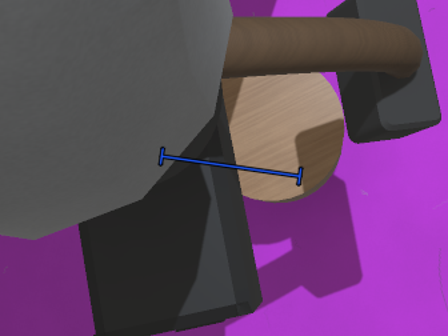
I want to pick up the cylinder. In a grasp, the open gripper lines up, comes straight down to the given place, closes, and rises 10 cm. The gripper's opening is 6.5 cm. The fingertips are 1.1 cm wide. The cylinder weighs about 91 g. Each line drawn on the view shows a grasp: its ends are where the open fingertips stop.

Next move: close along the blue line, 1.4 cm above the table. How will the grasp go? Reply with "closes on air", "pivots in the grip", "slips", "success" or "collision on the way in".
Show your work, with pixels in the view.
Open fingertips: [161, 156] and [299, 176]
Way in: a finger hits the cylinder at [299, 159].
Answer: collision on the way in
